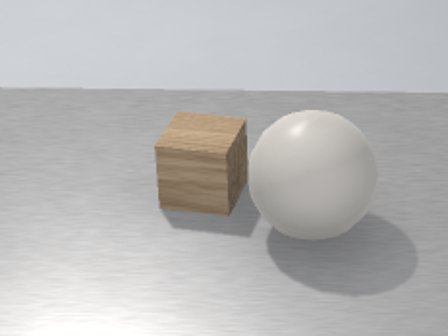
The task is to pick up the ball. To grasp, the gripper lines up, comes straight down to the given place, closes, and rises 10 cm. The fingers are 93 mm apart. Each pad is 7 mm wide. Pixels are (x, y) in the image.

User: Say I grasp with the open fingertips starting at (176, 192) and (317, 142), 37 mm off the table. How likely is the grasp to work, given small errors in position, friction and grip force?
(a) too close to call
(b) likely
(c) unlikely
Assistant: c
